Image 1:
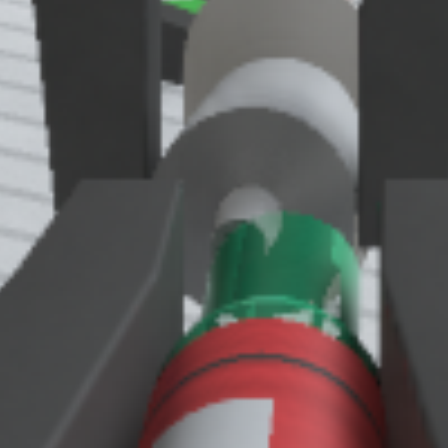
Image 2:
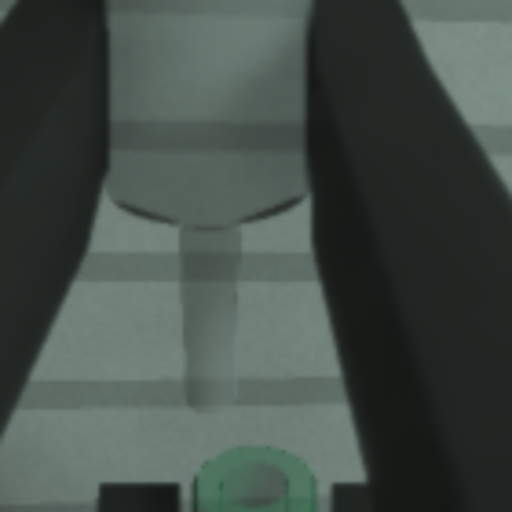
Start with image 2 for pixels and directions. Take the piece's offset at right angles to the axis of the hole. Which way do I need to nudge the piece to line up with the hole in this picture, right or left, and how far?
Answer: Right, 3.8 mm
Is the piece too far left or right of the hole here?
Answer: left
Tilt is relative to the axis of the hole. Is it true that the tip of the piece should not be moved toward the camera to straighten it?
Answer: Yes
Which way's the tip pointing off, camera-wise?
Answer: Toward the camera.
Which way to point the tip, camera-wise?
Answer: Away from the camera.
